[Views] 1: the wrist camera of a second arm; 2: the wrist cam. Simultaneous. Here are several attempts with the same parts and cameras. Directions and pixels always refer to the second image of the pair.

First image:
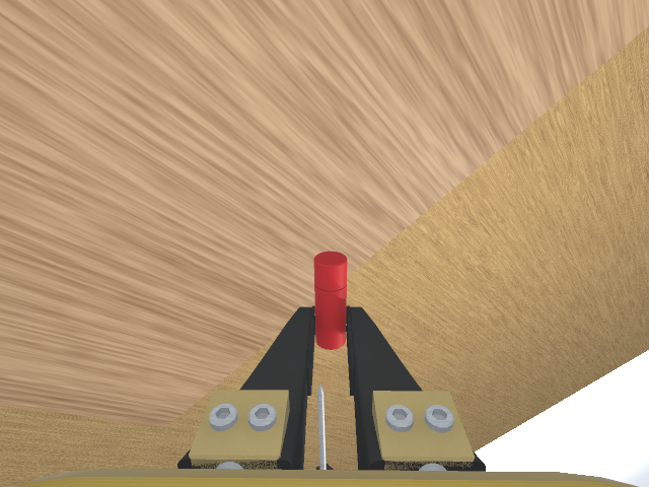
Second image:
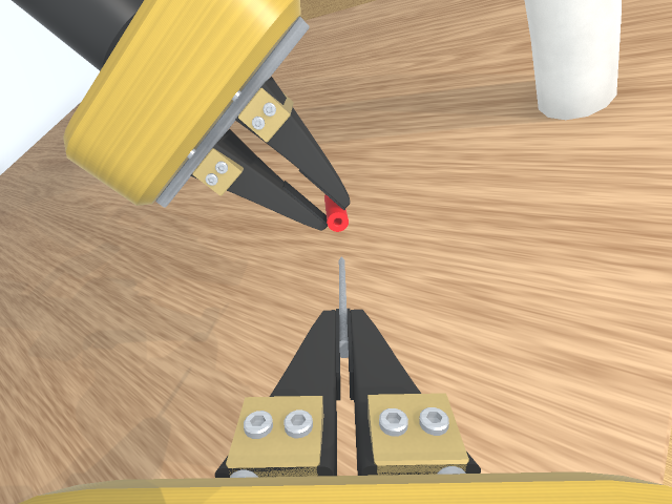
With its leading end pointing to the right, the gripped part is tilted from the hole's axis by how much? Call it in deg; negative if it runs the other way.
+3
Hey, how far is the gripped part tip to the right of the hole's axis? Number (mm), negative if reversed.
-1.1
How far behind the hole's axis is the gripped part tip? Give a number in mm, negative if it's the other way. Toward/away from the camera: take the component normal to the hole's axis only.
+5.9
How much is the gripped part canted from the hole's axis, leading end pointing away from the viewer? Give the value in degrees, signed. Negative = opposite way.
+6
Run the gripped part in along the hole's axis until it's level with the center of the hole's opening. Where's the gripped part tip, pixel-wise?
[337, 232]
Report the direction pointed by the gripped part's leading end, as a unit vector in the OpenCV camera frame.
[0.00, -0.41, 0.91]

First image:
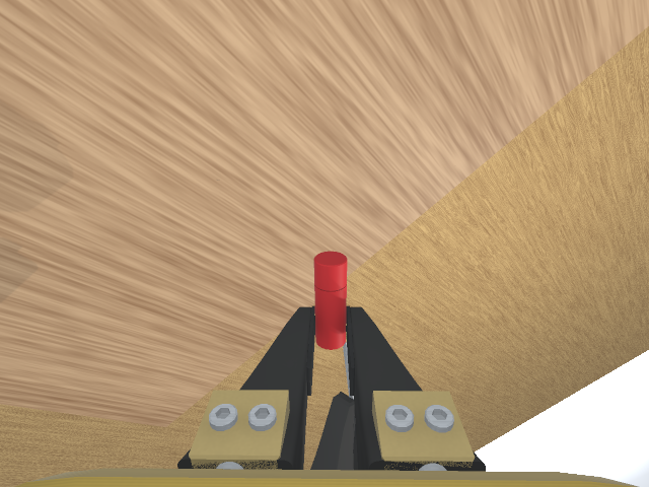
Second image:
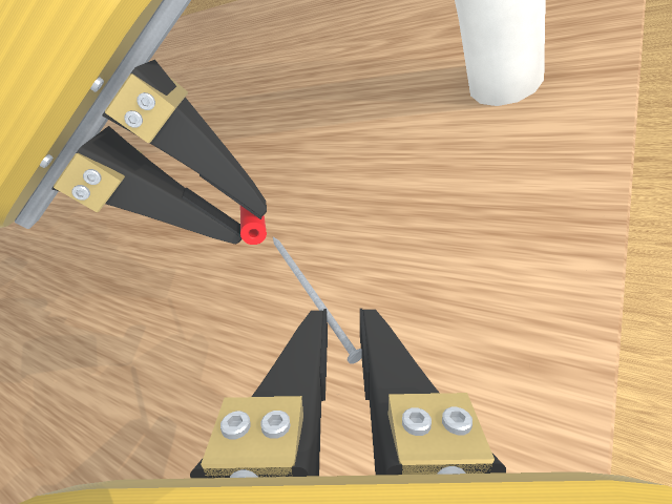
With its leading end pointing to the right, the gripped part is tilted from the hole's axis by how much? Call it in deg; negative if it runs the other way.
-18
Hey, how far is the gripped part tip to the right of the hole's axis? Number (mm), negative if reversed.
+8.5
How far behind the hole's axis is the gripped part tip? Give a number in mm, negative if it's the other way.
-0.4
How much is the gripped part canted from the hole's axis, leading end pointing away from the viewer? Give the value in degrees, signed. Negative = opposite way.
-11
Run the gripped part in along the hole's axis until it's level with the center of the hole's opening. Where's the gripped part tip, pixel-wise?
[272, 231]
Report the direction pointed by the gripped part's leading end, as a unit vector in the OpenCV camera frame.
[-0.50, -0.59, 0.63]

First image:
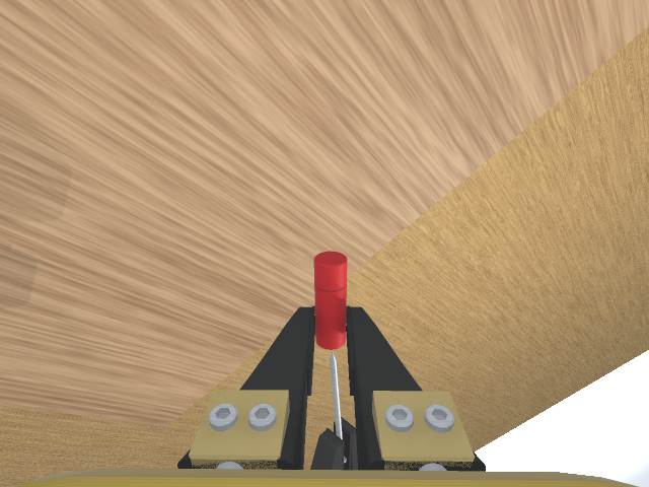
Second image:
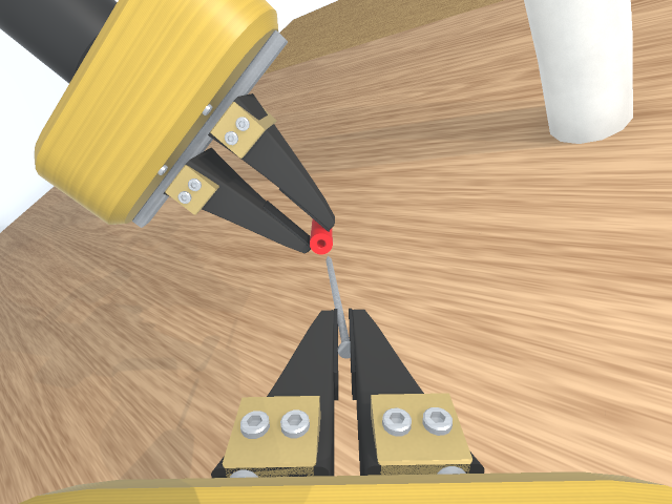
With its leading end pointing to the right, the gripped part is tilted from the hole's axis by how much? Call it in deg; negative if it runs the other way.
-5
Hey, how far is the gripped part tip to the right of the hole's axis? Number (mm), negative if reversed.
+3.5
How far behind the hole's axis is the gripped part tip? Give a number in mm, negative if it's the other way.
+2.1
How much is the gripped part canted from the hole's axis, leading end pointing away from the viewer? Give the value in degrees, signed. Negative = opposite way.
0
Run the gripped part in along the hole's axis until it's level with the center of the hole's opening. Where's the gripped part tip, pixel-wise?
[328, 248]
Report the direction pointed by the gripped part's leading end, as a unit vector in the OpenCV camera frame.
[-0.11, -0.42, 0.90]

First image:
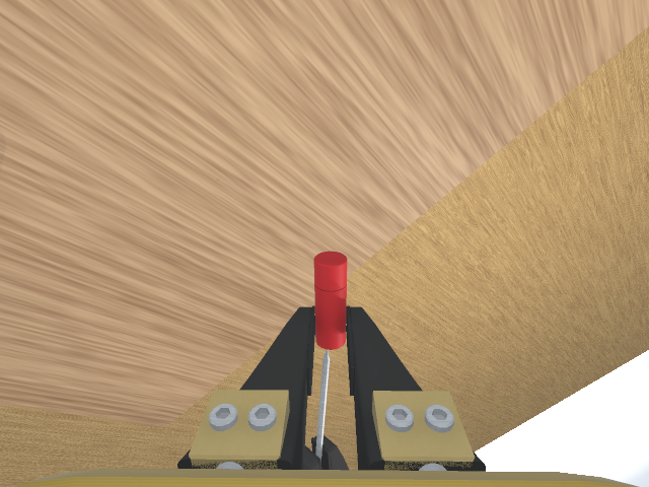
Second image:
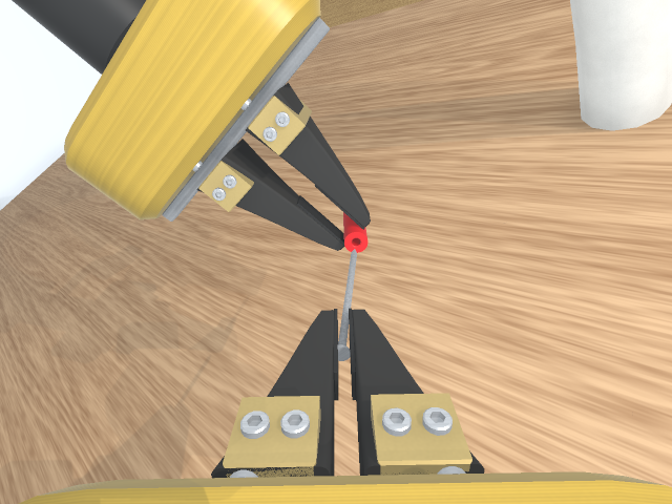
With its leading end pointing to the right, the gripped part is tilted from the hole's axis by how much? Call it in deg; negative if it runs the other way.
+6
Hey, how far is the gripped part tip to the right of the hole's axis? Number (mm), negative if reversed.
-1.0
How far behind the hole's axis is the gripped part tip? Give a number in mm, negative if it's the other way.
+0.9
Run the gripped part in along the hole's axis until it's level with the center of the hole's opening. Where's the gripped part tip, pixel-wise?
[354, 244]
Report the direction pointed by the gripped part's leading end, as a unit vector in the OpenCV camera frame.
[0.10, -0.49, 0.87]
